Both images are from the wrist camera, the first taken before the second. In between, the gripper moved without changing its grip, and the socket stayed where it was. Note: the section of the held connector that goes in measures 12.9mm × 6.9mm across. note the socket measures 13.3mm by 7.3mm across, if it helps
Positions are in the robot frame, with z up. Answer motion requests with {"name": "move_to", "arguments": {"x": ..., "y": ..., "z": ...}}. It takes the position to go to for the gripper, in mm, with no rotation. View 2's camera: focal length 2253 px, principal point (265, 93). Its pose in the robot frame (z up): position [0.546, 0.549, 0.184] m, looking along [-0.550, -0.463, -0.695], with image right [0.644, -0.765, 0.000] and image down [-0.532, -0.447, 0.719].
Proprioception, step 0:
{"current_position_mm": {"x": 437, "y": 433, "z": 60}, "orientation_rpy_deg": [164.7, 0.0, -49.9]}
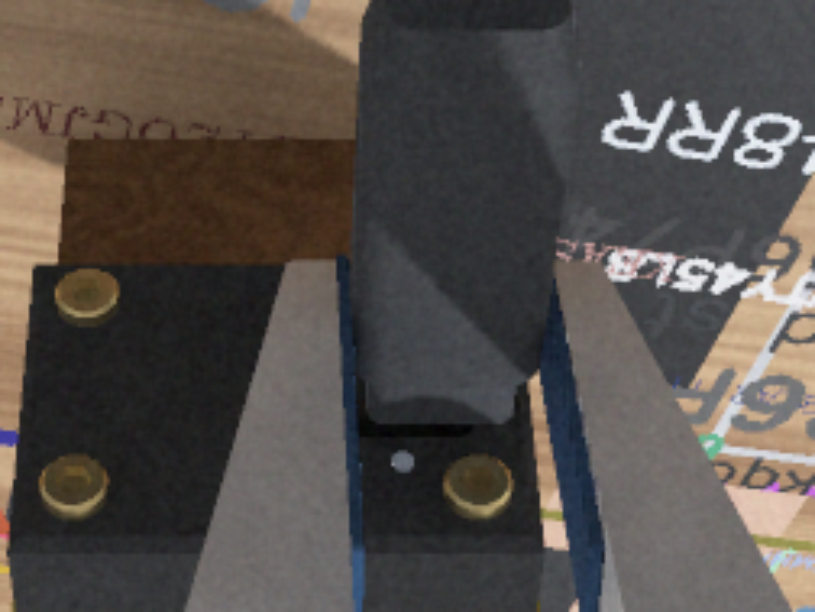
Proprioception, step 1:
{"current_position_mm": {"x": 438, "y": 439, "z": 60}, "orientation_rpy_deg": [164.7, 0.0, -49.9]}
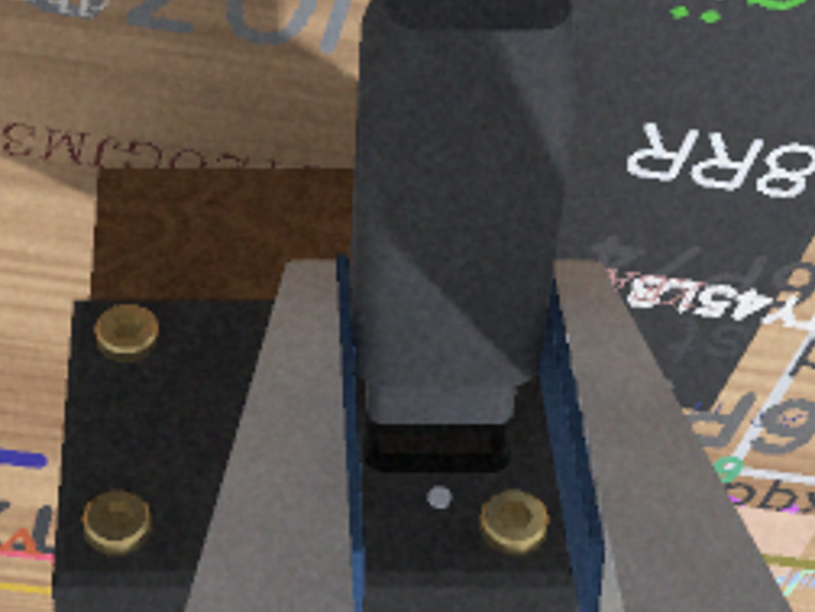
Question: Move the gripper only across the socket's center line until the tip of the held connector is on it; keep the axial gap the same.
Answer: {"name": "move_to", "arguments": {"x": 438, "y": 439, "z": 60}}

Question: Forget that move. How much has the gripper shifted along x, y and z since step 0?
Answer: {"x": 1, "y": 6, "z": 0}
